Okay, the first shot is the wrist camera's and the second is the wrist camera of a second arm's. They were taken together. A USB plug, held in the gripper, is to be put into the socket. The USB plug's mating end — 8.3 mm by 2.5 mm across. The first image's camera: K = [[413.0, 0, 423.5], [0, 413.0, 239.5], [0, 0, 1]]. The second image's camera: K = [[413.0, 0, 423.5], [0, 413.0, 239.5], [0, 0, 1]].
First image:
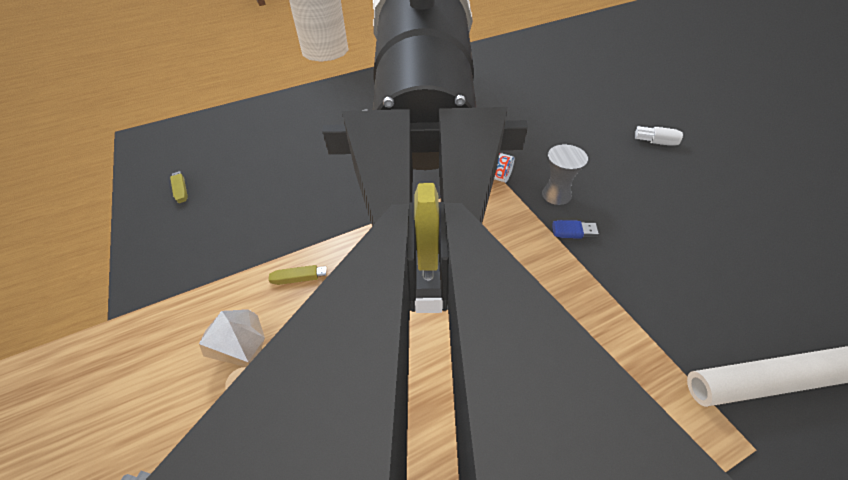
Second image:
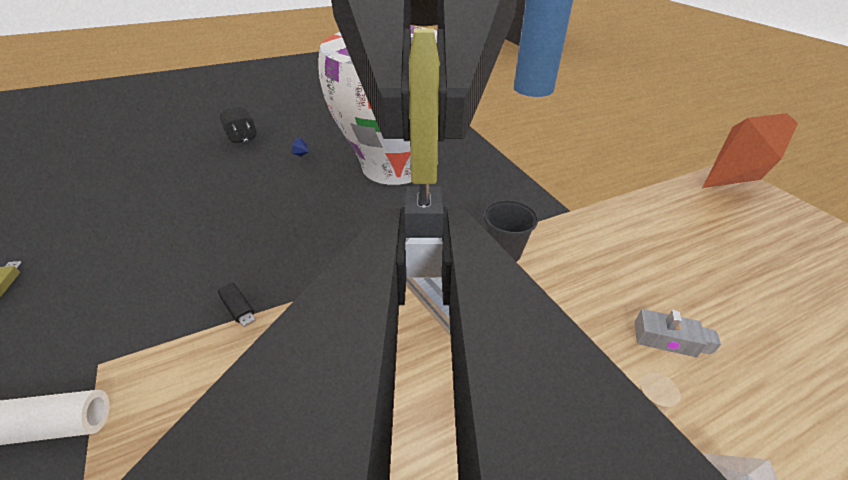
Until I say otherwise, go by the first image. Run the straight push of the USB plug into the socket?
Yes. It's lined up and straight, so slide it straight in.
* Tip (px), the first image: [428, 268]
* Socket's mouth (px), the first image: [428, 268]
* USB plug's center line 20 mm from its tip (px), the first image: [427, 238]
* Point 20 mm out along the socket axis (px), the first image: [427, 238]
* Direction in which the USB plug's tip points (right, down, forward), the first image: [0.02, 0.54, 0.84]
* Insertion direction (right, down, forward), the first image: [0.02, 0.54, 0.84]
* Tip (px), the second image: [423, 198]
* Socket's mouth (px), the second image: [423, 199]
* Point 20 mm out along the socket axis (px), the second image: [423, 130]
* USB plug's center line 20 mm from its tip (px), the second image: [423, 130]
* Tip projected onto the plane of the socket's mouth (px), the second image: [423, 199]
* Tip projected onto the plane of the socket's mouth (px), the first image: [428, 268]
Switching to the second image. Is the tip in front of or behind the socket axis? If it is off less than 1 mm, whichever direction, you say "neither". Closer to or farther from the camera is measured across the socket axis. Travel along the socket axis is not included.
neither
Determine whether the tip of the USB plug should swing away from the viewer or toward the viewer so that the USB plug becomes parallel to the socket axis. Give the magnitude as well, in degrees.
0°
